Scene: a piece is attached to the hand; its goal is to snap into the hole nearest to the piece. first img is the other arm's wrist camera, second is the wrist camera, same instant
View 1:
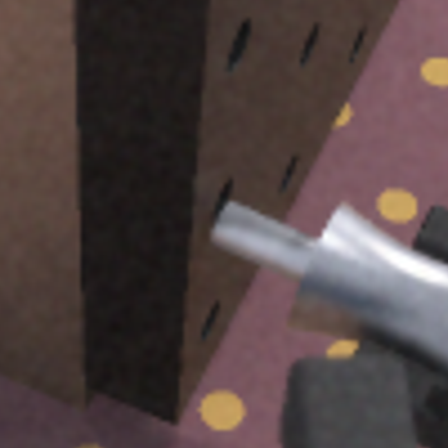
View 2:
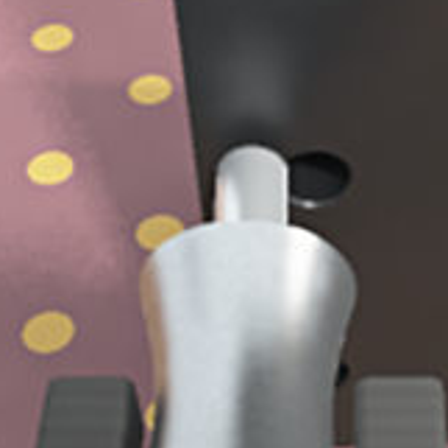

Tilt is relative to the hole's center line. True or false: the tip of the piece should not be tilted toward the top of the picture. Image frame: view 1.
True

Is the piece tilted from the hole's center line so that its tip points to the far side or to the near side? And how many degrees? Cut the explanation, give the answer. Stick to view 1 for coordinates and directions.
1° to the near side

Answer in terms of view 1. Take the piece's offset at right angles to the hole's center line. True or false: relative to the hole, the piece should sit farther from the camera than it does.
True

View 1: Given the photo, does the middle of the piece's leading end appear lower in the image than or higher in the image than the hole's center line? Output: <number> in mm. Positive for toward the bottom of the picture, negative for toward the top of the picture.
2.7
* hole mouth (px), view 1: (223, 200)
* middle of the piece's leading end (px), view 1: (220, 222)
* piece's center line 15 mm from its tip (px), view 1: (328, 270)
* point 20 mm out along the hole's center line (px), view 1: (365, 256)
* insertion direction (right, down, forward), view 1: [-0.89, -0.36, 0.27]
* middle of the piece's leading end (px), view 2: (252, 170)
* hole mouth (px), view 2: (314, 179)
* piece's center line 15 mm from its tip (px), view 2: (247, 308)
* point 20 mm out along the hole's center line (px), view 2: (322, 357)
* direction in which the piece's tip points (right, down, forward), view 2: [-0.02, -0.79, 0.62]
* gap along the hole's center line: 1.9 mm
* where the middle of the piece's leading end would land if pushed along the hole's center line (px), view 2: (252, 155)
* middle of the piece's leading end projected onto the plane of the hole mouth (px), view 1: (207, 216)

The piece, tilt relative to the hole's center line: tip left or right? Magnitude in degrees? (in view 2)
1° right
